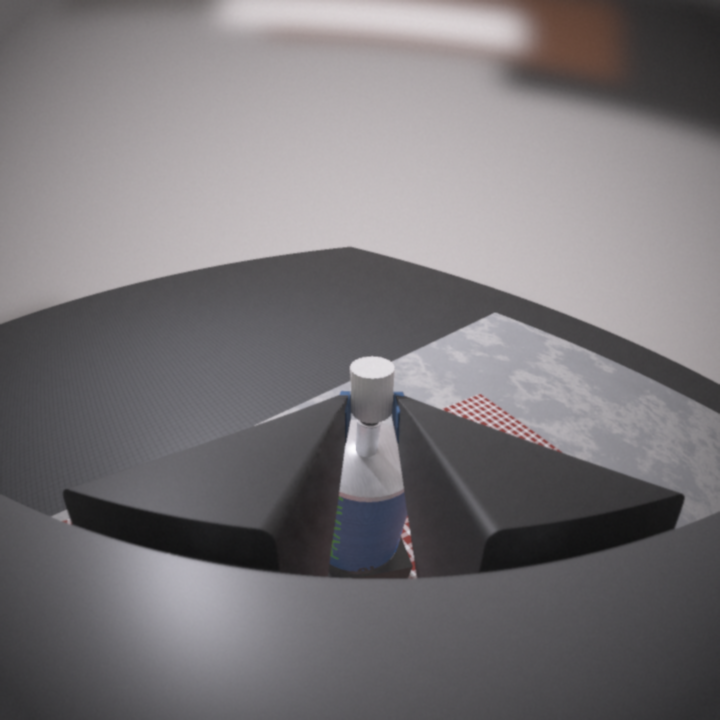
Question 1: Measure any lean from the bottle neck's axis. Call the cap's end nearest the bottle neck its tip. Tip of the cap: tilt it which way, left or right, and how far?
5° to the left
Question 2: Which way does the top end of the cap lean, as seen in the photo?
Left
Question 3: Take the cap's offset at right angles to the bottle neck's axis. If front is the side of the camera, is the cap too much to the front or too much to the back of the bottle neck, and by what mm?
Too much to the front, 3.3 mm.
